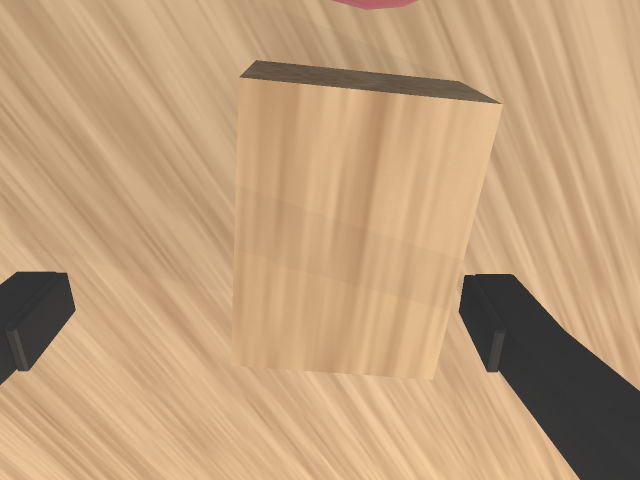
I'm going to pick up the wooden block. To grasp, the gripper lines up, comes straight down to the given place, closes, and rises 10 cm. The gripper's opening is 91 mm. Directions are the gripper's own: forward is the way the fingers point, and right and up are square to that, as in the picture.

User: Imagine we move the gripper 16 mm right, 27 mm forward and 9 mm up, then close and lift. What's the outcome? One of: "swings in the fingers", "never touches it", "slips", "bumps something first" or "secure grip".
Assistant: secure grip

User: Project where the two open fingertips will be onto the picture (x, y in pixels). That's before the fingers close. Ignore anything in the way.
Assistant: (166, 210) and (495, 213)

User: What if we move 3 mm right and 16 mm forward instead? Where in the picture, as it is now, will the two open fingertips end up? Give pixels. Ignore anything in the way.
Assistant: (111, 258) and (455, 260)
